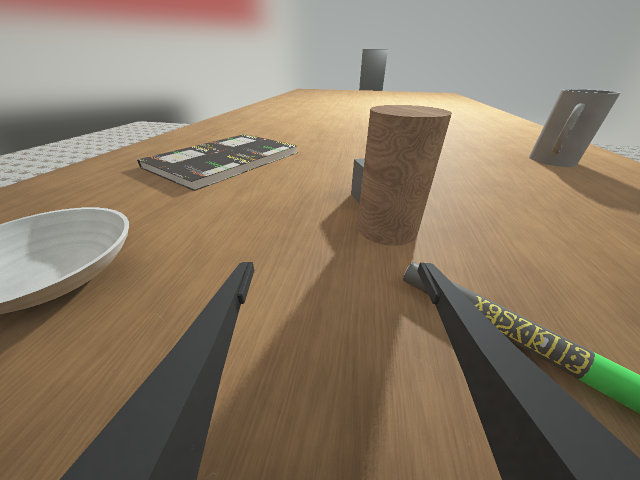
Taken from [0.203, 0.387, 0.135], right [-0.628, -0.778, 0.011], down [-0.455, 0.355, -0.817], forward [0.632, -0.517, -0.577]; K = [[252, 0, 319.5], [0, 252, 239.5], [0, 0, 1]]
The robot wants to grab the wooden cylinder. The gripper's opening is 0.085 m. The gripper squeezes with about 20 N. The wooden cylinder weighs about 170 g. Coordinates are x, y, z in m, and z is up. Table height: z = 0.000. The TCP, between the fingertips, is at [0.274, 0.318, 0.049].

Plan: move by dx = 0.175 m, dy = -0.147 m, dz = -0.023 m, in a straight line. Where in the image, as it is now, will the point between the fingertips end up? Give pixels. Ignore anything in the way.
[330, 164]

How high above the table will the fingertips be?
0.025 m

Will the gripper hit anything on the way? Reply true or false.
true

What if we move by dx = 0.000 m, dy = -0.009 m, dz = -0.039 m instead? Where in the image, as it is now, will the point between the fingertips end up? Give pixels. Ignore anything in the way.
[343, 307]

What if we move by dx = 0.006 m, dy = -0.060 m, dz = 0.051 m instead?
[417, 143]

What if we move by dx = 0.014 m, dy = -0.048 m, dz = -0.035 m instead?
[370, 266]

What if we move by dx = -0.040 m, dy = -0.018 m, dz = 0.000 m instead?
[425, 296]

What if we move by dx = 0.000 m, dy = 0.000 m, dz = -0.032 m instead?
[333, 306]

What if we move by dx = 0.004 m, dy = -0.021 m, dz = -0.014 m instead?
[356, 266]

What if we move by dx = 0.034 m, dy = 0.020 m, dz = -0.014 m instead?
[271, 268]

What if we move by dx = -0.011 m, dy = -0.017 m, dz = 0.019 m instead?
[380, 234]
